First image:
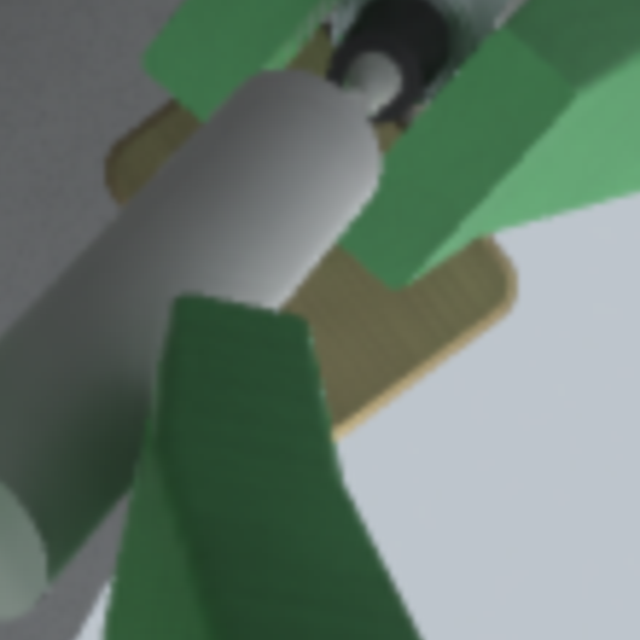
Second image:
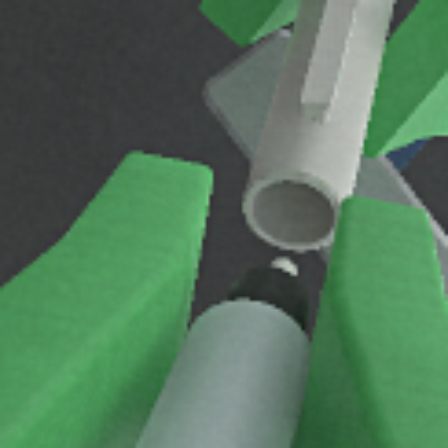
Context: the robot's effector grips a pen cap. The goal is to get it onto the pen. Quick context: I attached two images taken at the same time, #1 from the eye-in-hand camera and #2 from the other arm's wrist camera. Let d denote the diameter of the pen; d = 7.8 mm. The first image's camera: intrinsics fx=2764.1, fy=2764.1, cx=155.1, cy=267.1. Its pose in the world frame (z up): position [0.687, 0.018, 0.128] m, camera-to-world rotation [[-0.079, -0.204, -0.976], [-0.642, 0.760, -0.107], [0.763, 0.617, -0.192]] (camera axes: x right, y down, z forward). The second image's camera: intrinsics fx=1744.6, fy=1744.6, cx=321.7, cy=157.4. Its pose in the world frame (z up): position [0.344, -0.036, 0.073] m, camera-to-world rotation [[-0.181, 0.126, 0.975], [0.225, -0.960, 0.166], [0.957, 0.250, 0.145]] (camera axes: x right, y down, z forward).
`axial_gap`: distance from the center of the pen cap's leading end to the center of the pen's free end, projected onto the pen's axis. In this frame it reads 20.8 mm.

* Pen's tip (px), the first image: (354, 105)
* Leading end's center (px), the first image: (303, 142)
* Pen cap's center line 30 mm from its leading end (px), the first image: (71, 405)
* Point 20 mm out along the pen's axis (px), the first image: (286, 203)
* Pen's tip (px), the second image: (282, 270)
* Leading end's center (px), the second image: (293, 213)
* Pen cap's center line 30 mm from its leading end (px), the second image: (336, 44)
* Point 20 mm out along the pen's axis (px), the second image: (316, 182)
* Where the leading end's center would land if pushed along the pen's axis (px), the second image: (256, 307)
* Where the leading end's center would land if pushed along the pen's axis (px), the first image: (374, 45)

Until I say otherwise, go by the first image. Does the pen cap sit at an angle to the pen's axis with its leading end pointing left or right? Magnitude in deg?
Right, 11.4°

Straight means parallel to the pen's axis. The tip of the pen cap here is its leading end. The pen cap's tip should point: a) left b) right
a

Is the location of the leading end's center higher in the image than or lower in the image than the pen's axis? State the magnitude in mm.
Higher, 4.5 mm

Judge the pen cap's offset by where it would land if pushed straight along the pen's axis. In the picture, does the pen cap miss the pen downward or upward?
It misses upward in the picture.

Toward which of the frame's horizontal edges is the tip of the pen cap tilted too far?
Toward the top edge

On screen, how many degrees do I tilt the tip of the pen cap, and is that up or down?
11.4°, down

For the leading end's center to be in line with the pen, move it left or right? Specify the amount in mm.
Left, 1.2 mm
